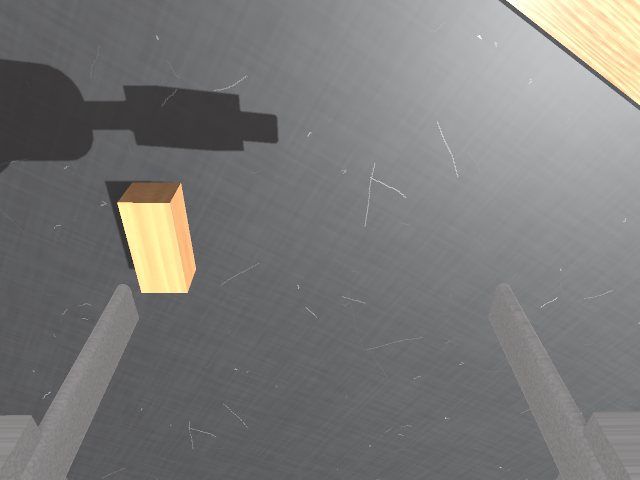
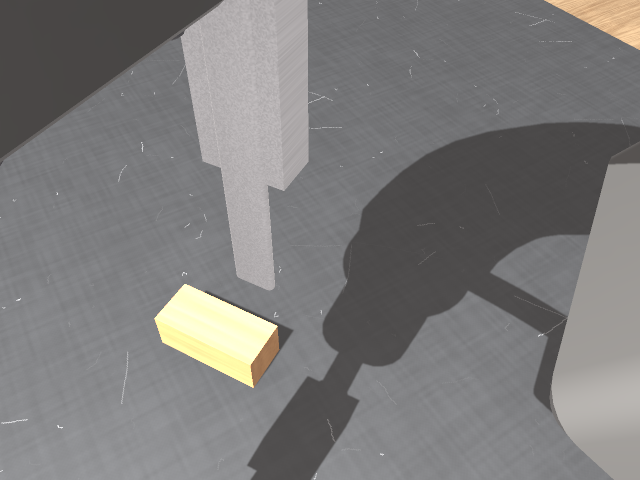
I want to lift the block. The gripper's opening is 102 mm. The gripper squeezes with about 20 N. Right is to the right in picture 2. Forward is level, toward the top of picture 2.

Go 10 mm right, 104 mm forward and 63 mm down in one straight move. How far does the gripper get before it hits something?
All the way
